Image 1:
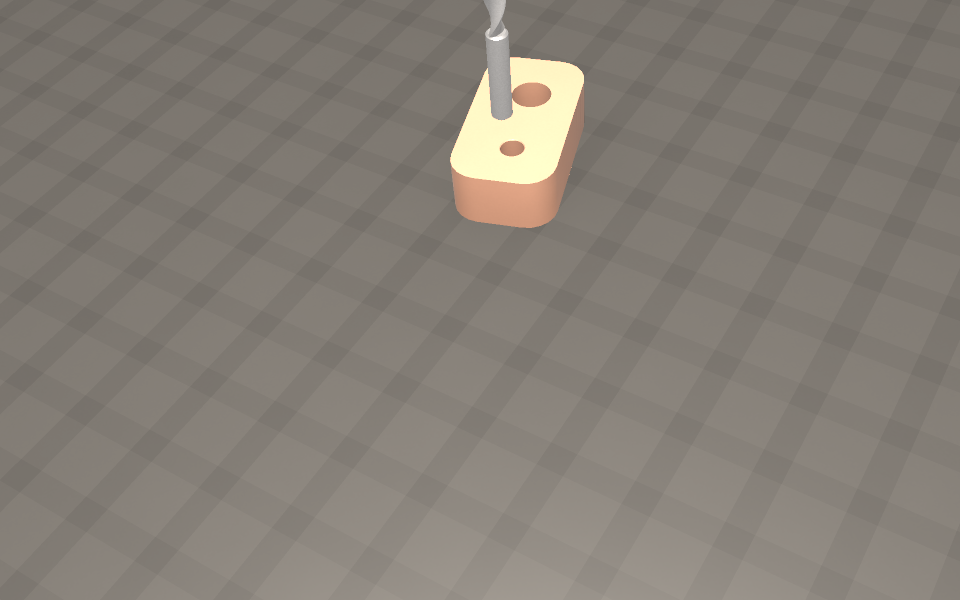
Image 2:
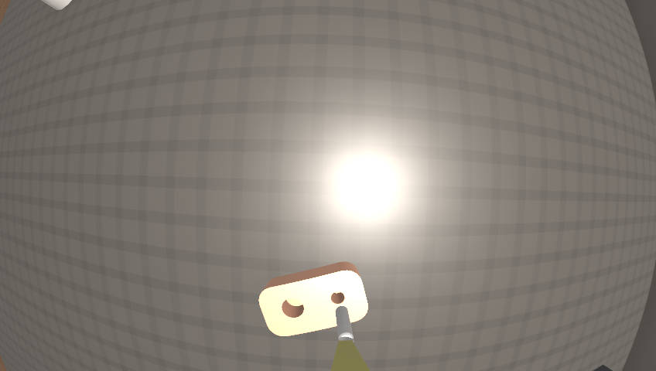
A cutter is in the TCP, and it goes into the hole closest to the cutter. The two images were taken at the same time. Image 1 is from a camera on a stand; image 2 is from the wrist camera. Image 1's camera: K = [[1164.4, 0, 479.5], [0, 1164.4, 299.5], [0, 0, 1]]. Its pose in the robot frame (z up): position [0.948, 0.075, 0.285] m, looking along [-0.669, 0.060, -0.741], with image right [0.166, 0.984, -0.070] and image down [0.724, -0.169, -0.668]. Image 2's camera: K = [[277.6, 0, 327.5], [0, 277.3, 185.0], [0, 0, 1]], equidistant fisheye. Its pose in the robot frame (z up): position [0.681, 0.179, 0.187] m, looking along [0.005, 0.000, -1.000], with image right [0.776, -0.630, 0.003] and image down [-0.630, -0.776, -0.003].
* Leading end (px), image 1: (502, 114)
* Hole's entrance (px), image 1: (512, 147)
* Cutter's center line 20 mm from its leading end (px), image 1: (498, 66)
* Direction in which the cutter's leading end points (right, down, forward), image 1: [0.07, 0.65, 0.75]
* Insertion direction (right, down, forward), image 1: [0.07, 0.67, 0.74]
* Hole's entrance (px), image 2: (337, 297)
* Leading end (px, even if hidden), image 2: (341, 310)
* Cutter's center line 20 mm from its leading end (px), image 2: (344, 326)
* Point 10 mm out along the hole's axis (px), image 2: (338, 304)
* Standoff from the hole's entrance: 15.2 mm
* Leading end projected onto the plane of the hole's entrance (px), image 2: (340, 300)
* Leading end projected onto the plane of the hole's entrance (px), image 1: (504, 149)

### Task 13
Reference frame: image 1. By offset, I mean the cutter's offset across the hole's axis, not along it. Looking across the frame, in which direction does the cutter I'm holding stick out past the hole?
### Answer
To the left.

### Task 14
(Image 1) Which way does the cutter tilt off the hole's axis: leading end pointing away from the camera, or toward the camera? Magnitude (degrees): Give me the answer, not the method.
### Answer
1 degree away

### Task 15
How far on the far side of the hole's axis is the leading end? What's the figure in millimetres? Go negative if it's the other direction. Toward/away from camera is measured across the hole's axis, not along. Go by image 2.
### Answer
2.2

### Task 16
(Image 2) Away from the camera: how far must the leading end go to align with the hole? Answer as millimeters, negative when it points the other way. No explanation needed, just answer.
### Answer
-2.2
